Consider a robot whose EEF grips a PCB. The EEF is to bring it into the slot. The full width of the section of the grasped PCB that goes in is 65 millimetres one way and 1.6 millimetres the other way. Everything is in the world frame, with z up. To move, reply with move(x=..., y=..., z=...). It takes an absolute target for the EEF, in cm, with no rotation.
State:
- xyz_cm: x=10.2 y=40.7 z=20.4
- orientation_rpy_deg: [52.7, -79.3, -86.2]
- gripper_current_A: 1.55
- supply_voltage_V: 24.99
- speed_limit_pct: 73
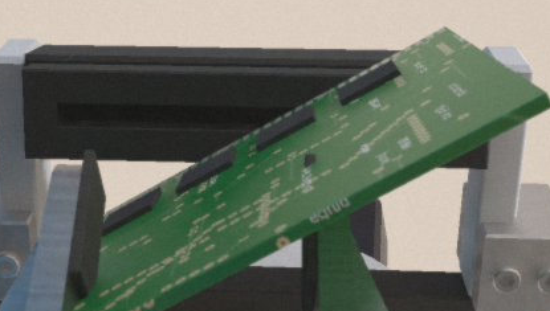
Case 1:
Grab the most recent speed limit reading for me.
73%
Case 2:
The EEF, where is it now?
x=10.2 y=40.7 z=20.4
